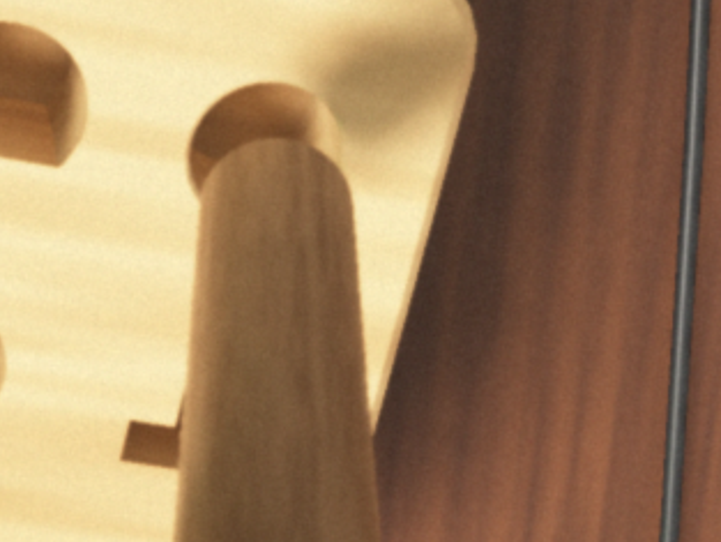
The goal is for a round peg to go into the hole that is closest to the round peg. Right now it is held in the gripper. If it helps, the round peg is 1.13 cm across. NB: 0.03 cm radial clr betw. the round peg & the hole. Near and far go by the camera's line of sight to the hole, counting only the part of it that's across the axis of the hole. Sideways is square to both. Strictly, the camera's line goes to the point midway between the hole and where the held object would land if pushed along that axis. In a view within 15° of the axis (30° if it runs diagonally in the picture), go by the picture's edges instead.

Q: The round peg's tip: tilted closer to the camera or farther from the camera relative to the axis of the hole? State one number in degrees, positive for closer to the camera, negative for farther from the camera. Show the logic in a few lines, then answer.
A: Tip at [276, 204]
30 mm back along its center line: [276, 387]
If it were straight, that would be at [351, 386]
The difference has a component of 26.2 px closer to the camera
At about 14.55 px/mm, that's 26.2 / 14.55 = 1.8 mm
Its back end leans asin(1.8 / 30) = 3° that way, so its tip points farther from the camera
Answer: -3
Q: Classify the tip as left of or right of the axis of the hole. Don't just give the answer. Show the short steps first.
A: Tip at [276, 204], hole at [266, 156]
Gap along the axis ≈ 10.5 mm
Pushed straight in, it lands at [255, 153]
Its miss has a component of 9.1 px left
Scale that way ≈ 12.96 px/mm
Offset = 9.1 / 12.96 = 0.7 mm
Answer: Left
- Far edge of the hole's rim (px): [294, 222]
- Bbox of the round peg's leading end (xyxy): [217, 148, 335, 259]
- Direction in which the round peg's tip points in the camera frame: [0.00, -0.25, 0.97]
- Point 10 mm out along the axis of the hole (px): [287, 205]
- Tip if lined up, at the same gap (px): [288, 207]
